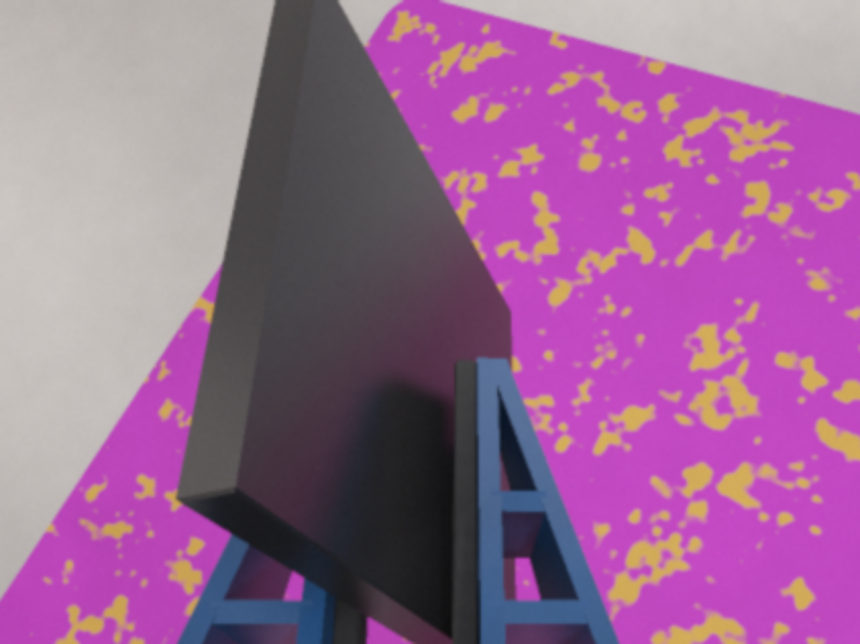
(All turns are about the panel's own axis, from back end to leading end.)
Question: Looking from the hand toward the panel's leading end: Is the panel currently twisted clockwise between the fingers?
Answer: No
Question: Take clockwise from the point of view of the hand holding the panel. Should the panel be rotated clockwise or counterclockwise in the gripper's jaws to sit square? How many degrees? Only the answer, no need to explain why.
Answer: Clockwise, 24°
